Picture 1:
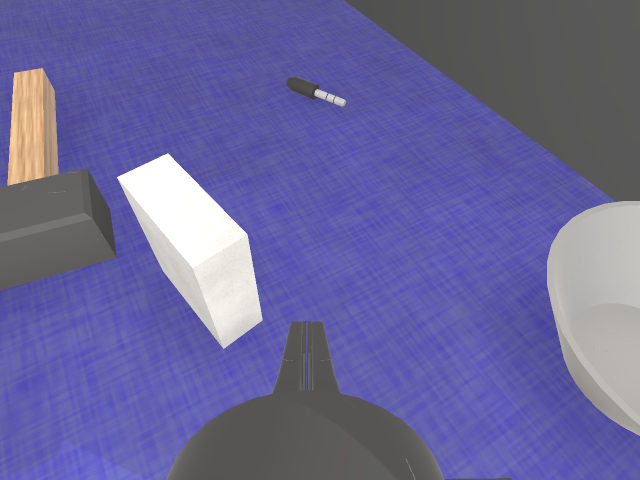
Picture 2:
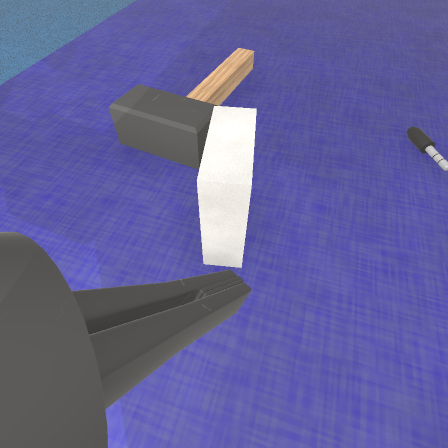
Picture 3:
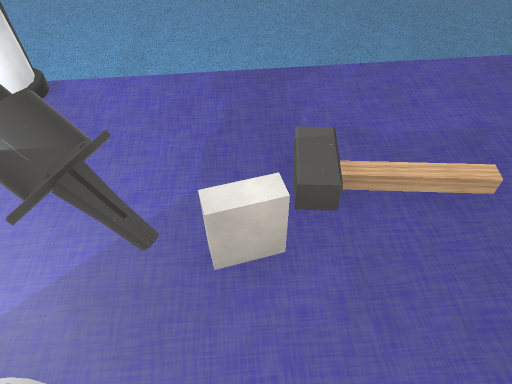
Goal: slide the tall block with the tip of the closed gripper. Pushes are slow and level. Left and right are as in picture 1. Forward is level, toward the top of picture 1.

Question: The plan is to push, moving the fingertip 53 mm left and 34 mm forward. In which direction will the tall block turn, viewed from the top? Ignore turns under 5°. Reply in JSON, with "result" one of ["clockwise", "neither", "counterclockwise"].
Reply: {"result": "clockwise"}

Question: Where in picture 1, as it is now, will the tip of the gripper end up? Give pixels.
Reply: [194, 267]

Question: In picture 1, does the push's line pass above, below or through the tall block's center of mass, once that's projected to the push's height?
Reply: Below it
